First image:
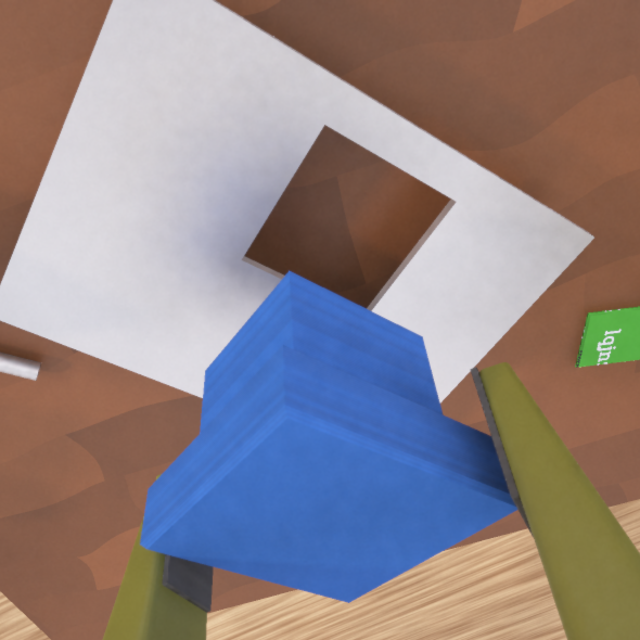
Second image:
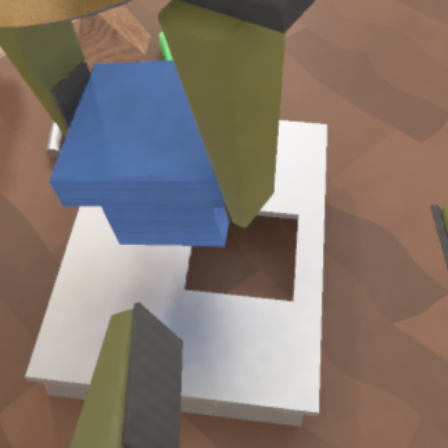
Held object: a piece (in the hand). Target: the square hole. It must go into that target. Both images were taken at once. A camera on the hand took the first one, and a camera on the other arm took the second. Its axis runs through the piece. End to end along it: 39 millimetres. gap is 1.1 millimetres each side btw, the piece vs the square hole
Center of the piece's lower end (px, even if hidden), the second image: (181, 204)
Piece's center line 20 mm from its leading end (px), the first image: (316, 429)

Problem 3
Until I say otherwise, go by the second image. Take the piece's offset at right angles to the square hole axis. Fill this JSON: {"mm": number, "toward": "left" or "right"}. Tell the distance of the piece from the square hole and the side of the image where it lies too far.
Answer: {"mm": 19.3, "toward": "left"}

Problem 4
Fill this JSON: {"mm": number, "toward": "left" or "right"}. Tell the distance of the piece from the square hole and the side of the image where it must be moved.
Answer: {"mm": 19.3, "toward": "right"}
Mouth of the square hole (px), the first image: (347, 231)

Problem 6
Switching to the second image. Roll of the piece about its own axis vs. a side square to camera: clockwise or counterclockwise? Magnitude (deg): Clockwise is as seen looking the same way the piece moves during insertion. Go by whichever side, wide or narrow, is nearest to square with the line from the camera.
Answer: Clockwise, 26°
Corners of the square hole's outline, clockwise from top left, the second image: (198, 204), (298, 214), (293, 301), (183, 289)

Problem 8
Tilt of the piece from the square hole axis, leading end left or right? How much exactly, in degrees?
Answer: Right, 11°

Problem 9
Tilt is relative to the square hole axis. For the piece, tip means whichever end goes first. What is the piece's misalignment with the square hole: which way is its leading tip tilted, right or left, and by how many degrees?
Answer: Right, 11 degrees

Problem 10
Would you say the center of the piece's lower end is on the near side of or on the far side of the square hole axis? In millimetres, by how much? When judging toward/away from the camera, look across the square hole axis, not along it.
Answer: Far side, 2.7 mm

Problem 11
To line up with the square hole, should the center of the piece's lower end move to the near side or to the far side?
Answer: Near side
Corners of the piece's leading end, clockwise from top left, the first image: (290, 273), (412, 333), (326, 410), (213, 365)
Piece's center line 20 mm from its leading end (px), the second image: (166, 161)
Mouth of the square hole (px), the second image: (243, 250)

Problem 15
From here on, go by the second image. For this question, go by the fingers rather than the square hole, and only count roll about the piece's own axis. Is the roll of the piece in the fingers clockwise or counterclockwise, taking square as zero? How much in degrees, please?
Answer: Counterclockwise, 29°
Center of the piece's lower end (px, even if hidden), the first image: (310, 349)
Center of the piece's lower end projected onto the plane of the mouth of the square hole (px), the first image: (299, 298)
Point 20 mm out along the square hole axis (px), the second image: (245, 211)
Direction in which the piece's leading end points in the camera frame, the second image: [0.19, 0.67, 0.72]
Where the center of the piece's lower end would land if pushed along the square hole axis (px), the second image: (183, 243)

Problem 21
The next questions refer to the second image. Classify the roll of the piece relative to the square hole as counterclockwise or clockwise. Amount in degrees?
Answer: Clockwise, 2°

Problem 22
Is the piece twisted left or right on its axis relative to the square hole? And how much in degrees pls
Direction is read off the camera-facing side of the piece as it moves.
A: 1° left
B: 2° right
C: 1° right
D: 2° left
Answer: D
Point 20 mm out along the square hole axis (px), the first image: (365, 276)

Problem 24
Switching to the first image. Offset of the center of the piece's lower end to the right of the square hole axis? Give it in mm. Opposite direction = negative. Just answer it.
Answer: -14.6

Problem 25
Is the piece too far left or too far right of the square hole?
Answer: left

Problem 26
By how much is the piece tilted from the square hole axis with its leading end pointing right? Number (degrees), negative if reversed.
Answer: +7
